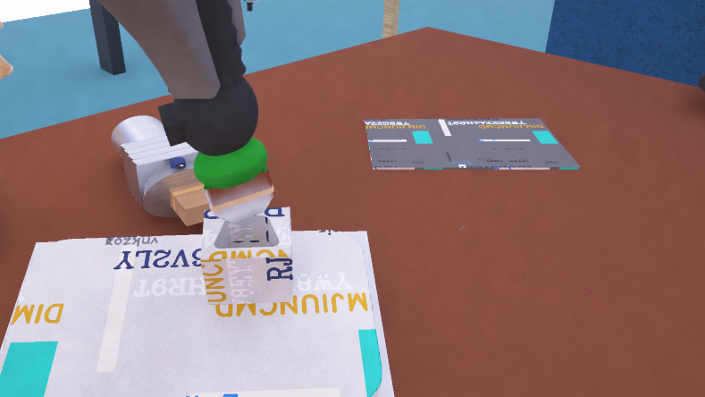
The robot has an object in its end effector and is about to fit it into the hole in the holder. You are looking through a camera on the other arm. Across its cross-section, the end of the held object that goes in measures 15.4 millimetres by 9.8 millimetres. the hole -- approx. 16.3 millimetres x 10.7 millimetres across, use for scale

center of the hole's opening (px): x=246, y=231
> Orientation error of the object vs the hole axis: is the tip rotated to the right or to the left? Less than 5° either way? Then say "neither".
right
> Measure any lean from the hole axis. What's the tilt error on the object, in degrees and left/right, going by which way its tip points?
8° right
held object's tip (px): x=244, y=210
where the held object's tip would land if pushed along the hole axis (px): x=246, y=230
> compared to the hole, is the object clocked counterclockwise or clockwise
counterclockwise
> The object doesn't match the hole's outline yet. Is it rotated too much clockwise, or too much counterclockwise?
It's rotated too much counterclockwise.
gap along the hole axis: 7.3 mm
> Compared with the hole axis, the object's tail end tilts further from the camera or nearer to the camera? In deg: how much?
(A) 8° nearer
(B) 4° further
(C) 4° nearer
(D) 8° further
D
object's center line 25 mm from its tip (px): x=220, y=124
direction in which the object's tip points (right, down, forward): [0.17, 0.77, 0.62]
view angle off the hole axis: 42°
